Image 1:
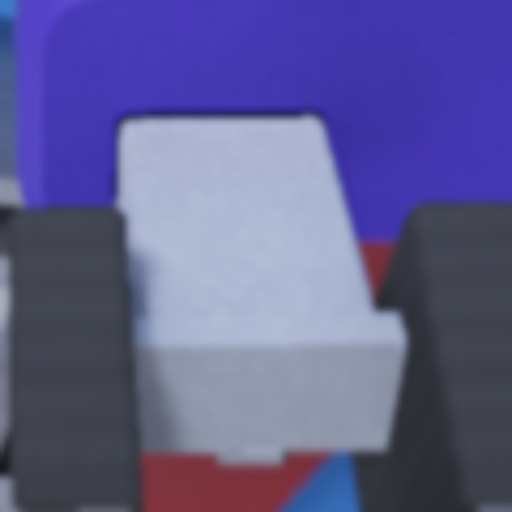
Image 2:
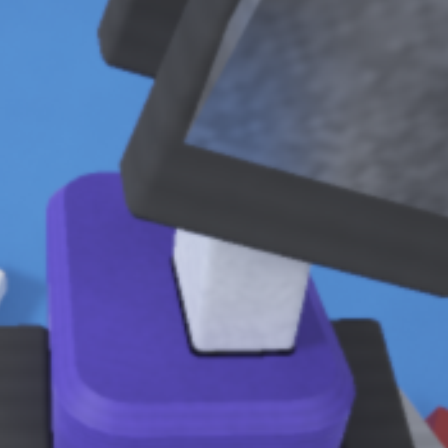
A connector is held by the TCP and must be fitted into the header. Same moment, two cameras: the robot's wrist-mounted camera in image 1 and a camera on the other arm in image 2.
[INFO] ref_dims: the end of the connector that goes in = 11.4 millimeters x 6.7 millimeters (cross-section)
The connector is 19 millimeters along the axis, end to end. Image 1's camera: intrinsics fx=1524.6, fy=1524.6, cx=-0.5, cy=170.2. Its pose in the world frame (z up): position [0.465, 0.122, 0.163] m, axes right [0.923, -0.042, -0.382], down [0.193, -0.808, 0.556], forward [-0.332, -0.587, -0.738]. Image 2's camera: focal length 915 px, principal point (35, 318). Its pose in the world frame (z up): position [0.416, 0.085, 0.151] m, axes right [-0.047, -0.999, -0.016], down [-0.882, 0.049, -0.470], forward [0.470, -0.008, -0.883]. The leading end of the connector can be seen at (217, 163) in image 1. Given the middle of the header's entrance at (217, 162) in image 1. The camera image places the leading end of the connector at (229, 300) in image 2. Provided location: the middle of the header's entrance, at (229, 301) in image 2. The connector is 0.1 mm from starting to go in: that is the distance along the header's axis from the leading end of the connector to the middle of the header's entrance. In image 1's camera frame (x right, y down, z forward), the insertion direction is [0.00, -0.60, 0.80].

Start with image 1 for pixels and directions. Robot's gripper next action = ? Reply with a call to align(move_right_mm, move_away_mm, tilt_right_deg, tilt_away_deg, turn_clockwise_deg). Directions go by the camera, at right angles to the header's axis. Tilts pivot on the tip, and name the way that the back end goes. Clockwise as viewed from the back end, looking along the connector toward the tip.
align(0.0, 0.0, 0, 0, 0)

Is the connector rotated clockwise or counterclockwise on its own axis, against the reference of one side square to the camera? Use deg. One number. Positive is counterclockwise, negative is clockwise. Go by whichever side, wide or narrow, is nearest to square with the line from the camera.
-12
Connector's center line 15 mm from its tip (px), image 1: (250, 343)
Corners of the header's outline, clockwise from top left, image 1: (116, 112), (327, 109), (314, 209), (112, 212)
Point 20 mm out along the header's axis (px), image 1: (263, 414)
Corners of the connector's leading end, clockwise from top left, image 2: (172, 254), (260, 252), (294, 352), (194, 354)
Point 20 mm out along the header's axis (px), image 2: (271, 33)
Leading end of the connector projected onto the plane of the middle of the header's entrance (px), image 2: (229, 301)
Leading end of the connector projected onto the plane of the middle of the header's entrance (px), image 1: (217, 162)
